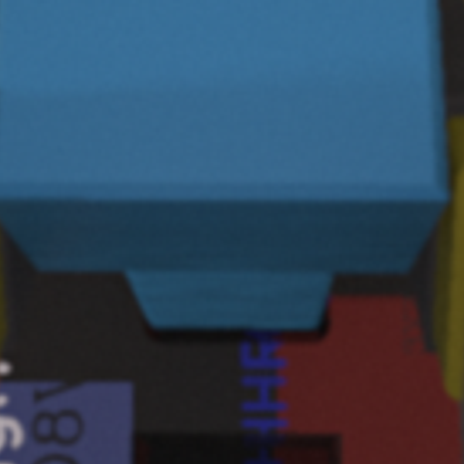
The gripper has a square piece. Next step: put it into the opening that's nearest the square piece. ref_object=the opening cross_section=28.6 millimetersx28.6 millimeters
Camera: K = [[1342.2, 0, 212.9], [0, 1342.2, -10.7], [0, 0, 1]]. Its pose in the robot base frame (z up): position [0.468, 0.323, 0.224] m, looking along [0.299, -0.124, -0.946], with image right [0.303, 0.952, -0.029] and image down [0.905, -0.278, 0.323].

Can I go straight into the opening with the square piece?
Yes. It's lined up and straight, so slide it straight in.
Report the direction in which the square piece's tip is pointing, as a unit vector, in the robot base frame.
[0.63, -0.19, -0.75]
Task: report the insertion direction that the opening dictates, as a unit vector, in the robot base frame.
[0.63, -0.19, -0.75]
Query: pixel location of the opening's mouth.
[236, 249]
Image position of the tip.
[234, 242]
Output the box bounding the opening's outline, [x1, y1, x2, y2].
[142, 159, 331, 344]
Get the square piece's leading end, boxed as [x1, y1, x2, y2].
[148, 160, 319, 328]
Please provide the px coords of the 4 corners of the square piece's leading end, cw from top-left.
[153, 160], [316, 161], [319, 328], [148, 327]
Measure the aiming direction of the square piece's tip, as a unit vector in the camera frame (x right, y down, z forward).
[0.03, 0.38, 0.93]
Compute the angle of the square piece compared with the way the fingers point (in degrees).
42°
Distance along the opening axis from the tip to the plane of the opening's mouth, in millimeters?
Can't tell exactly when looking along the axis: about 0 to 14 mm. A side view would settle it.
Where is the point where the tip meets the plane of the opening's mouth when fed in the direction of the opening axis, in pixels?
[234, 249]
